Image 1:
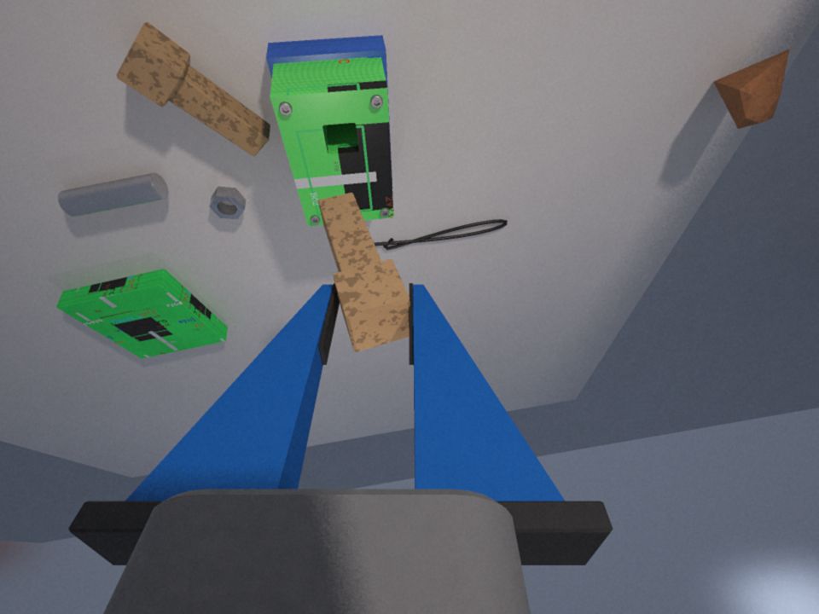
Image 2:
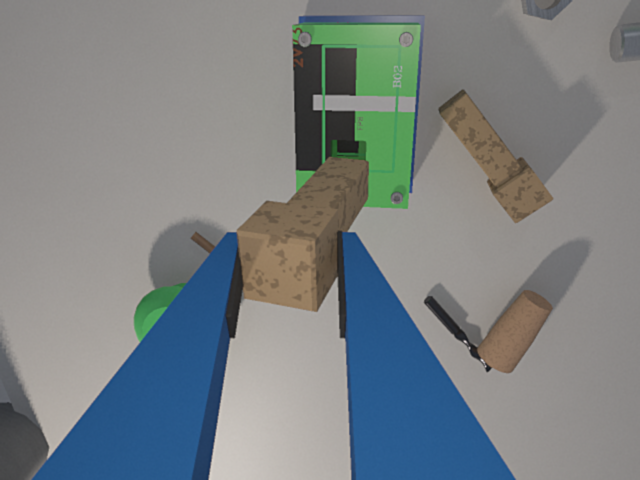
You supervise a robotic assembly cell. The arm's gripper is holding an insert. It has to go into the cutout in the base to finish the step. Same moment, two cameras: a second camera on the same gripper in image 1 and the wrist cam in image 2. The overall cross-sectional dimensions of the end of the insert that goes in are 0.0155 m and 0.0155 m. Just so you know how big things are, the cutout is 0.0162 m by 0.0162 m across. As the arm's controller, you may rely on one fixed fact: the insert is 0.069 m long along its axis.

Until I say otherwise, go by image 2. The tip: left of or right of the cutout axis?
Right
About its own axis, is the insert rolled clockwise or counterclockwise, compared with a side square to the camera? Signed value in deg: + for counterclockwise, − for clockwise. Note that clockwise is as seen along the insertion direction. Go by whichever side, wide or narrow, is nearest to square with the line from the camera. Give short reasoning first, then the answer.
Across its tip, its midline runs from (330, 176) to (367, 180)
Square to the camera, that would run from (333, 166) to (364, 189)
So it's rolled about 34° counterclockwise
Final answer: 34
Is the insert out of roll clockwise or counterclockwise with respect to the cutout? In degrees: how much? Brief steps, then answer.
Across its tip, its midline runs from (330, 176) to (367, 180)
Matched to the cutout, that would run from (330, 176) to (367, 180)
So it's rolled about 0°
Final answer: 0°
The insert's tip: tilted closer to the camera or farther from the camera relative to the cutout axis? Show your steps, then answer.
Tip at (348, 178)
50 mm back along its center line: (301, 240)
If it were straight, that would be at (332, 230)
The difference has a component of 20.5 px farther from the camera
At about 3.13 px/mm, that's 20.5 / 3.13 = 6.5 mm
Its tail end leans asin(6.5 / 50) = 7° that way, so its tip points closer to the camera
Final answer: Closer
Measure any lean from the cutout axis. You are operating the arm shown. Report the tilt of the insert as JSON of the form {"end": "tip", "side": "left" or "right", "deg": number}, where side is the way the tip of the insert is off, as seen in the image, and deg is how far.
{"end": "tip", "side": "right", "deg": 9}
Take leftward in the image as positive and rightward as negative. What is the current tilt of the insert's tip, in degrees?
-9°
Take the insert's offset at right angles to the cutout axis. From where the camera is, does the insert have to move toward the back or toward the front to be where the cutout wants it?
back
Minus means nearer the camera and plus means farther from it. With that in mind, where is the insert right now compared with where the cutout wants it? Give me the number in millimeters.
-5.9 mm
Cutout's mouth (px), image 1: (341, 139)
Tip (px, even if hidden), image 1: (337, 210)
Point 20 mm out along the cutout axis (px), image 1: (343, 163)
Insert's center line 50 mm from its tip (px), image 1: (367, 289)
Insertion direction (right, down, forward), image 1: [-0.14, -0.82, 0.56]
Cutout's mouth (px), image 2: (348, 157)
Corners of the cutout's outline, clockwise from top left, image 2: (330, 139), (366, 140), (365, 175), (330, 174)
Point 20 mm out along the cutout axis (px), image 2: (343, 170)
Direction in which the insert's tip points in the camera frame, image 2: [0.32, -0.46, 0.83]
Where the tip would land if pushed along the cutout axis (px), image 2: (357, 147)
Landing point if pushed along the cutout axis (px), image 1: (334, 148)
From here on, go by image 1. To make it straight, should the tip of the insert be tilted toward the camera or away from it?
The tip should be tilted 6° toward the camera.
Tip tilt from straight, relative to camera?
6° away from the camera.
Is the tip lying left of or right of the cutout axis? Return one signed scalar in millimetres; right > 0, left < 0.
-3.8
